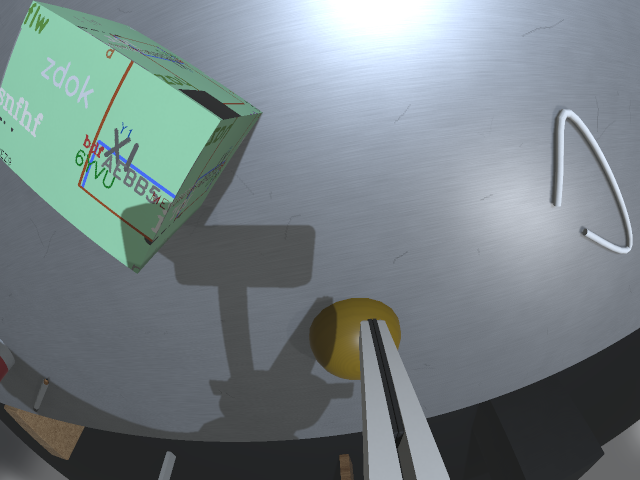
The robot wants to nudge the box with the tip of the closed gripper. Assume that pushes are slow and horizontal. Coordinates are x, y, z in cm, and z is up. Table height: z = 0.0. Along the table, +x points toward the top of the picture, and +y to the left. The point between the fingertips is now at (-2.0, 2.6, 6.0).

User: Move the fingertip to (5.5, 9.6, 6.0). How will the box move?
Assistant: It slides, and turns counterclockwise by about 20° (seen from above).

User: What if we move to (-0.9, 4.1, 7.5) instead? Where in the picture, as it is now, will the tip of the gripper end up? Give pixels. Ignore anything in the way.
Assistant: (329, 334)

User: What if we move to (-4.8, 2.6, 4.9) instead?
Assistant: (360, 361)

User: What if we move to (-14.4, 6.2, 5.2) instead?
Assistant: (289, 460)
